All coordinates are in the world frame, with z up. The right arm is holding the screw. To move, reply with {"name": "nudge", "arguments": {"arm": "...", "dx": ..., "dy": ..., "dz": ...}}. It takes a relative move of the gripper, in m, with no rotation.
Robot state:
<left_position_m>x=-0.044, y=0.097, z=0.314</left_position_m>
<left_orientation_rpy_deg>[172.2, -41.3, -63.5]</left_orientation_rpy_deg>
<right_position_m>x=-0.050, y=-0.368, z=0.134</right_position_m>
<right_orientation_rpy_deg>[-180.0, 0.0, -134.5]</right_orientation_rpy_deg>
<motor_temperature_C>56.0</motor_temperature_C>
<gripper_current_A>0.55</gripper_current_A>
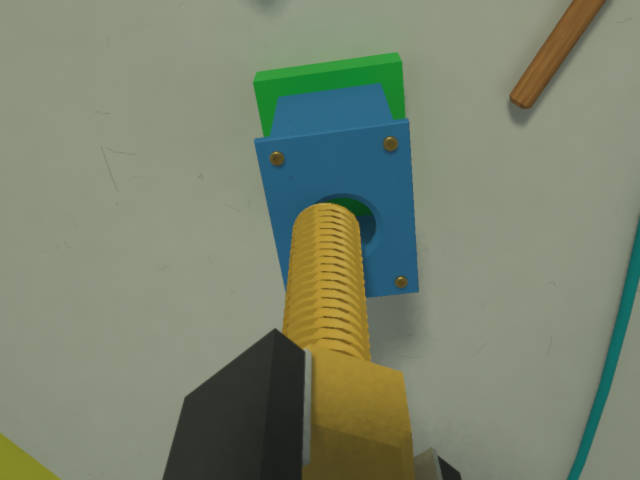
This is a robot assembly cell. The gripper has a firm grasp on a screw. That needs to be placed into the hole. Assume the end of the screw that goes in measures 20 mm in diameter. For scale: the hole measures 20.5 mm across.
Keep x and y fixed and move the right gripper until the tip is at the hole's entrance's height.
{"name": "nudge", "arguments": {"arm": "right", "dx": 0.000, "dy": 0.000, "dz": -0.003}}
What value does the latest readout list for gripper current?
0.55 A
